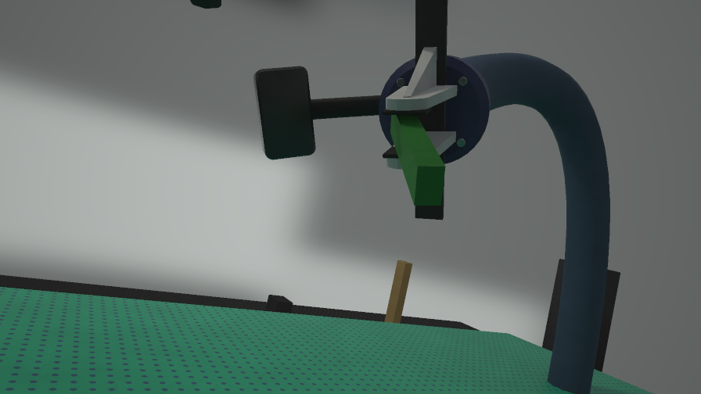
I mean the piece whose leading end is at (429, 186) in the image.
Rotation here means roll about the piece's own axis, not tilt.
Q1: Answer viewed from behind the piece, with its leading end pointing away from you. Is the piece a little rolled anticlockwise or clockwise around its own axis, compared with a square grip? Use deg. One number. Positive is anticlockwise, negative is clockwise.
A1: 3
